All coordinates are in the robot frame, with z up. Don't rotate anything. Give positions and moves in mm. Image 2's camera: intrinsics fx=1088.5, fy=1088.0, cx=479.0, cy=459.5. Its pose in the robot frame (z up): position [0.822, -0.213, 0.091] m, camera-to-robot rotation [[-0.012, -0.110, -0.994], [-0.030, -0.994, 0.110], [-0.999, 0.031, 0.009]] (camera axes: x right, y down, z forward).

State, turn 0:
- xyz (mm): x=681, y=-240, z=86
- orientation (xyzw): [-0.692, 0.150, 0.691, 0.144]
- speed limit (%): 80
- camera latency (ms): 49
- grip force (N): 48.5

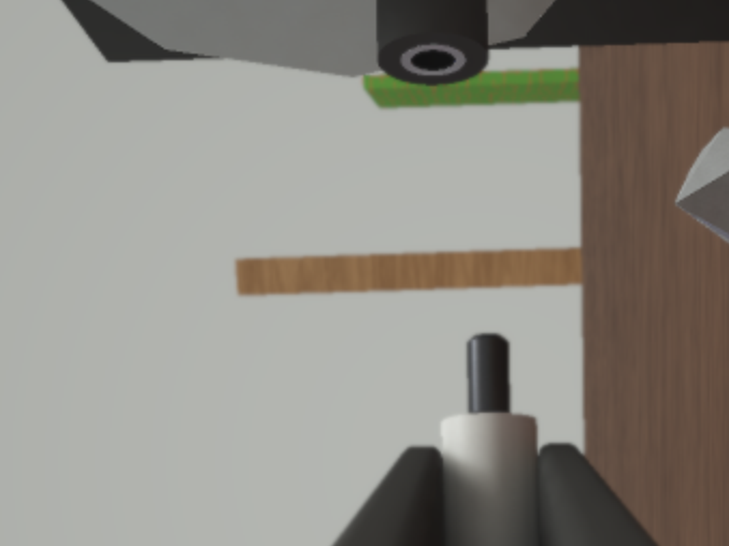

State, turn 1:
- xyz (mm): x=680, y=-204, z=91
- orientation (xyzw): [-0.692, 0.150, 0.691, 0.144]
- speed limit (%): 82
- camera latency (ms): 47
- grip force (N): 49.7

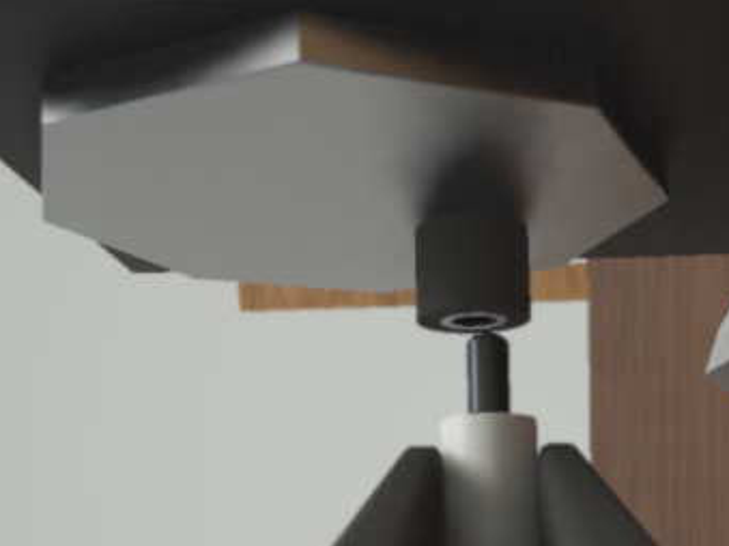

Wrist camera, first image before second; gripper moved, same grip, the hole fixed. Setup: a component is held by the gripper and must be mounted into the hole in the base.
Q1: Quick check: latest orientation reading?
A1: [-0.692, 0.150, 0.691, 0.144]
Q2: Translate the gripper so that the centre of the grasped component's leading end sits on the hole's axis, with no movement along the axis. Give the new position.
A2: x=678, y=-204, z=93
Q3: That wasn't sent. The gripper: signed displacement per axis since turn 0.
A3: x=-1, y=36, z=5
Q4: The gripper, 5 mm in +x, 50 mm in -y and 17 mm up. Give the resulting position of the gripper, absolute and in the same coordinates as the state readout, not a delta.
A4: x=685, y=-254, z=108
